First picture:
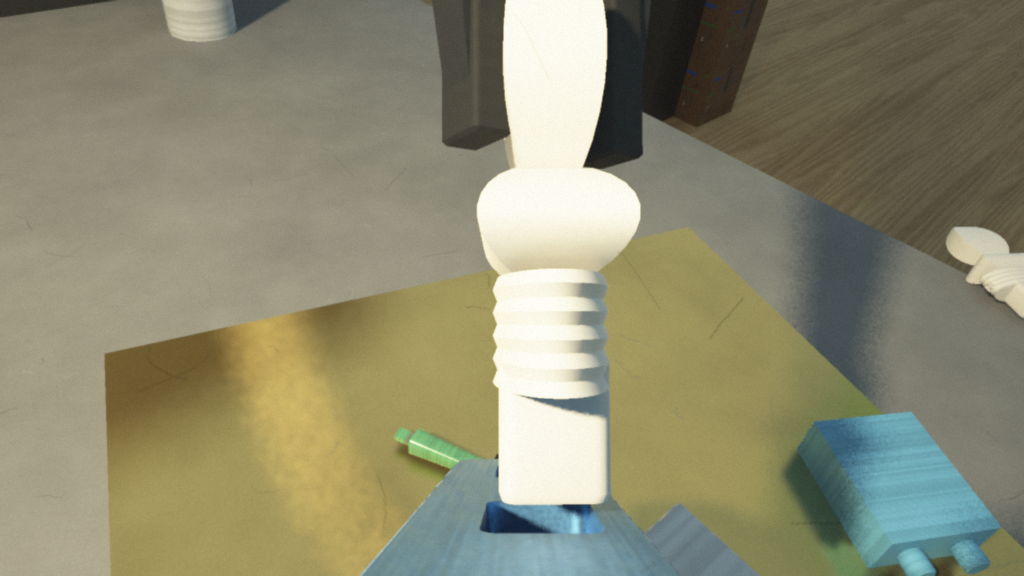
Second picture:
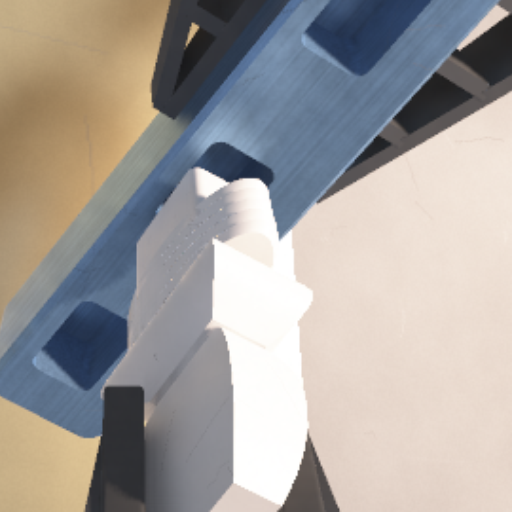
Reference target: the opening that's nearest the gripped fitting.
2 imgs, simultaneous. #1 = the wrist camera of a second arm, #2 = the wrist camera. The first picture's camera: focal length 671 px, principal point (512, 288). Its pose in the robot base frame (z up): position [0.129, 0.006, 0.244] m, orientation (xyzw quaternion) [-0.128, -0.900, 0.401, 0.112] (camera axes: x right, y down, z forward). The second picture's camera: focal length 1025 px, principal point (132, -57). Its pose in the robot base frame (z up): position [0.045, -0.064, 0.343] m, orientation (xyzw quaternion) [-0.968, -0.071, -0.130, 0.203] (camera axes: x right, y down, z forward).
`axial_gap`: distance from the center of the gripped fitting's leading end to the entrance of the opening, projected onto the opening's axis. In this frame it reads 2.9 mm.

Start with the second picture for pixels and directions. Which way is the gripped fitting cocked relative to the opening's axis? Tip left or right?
Left

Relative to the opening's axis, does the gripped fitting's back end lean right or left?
Right

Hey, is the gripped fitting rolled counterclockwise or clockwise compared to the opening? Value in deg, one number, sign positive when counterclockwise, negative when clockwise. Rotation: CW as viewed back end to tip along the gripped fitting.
2

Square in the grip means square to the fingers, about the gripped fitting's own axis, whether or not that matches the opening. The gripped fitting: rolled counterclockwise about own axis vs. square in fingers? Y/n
No

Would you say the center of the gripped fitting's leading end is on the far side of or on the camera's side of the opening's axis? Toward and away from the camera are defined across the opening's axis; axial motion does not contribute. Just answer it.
Far side

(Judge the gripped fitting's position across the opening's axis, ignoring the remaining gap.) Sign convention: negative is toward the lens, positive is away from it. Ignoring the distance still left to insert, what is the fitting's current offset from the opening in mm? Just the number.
3.0

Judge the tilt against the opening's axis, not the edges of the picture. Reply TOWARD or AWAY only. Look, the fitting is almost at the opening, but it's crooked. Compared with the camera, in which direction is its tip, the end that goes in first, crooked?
AWAY

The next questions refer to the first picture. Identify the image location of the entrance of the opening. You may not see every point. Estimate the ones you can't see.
(539, 514)

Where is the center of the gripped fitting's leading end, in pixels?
(549, 483)

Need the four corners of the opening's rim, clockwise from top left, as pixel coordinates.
(487, 500), (587, 500), (607, 533), (478, 533)

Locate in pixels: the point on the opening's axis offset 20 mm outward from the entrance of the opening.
(538, 339)

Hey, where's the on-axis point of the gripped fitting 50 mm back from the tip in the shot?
(547, 77)

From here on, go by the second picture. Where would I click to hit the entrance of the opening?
(214, 195)

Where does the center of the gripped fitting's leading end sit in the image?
(192, 220)

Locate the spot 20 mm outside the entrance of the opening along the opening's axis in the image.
(216, 276)

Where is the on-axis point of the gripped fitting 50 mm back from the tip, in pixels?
(214, 451)

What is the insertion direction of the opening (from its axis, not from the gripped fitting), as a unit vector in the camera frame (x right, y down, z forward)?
[0.06, -0.40, 0.92]

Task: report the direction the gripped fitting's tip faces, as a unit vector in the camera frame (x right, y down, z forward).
[0.00, -0.32, 0.95]

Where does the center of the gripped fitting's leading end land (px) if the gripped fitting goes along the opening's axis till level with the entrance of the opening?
(192, 209)

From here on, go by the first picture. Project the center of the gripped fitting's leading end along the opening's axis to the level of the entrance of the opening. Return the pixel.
(550, 507)

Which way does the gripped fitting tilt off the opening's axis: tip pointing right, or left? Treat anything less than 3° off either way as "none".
none

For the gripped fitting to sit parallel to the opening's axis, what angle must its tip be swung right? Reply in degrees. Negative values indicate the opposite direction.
0

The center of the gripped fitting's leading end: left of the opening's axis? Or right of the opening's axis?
Right
